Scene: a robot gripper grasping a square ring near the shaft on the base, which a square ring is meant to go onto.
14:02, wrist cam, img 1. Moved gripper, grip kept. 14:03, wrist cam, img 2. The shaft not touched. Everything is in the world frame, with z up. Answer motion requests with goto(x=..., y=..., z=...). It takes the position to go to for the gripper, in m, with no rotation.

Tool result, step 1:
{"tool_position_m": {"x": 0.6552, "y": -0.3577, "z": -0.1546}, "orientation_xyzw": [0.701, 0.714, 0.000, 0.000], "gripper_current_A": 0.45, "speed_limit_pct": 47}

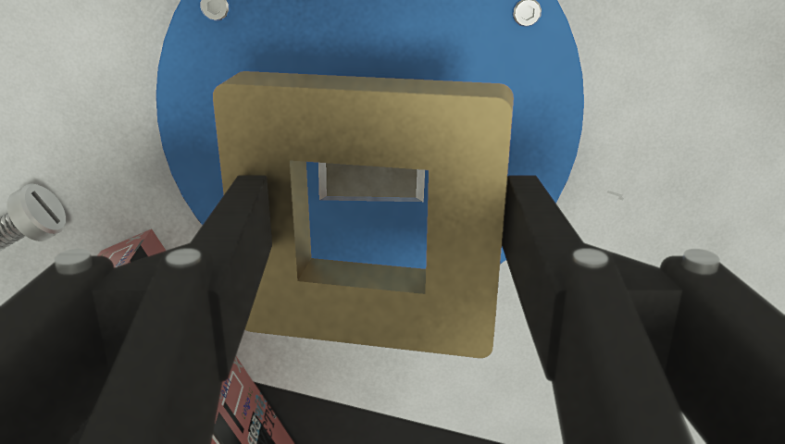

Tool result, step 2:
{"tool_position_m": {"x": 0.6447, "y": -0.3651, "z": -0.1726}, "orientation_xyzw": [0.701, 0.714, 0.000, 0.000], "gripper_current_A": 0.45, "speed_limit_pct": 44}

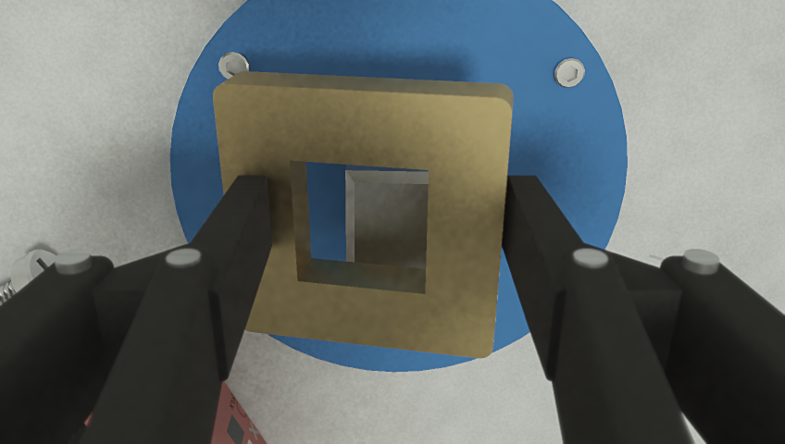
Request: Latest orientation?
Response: [0.701, 0.714, 0.000, 0.000]
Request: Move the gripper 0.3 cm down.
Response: goto(x=0.6447, y=-0.3651, z=-0.1756)
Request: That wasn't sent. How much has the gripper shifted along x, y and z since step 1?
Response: {"x": -0.0105, "y": -0.0074, "z": -0.0180}
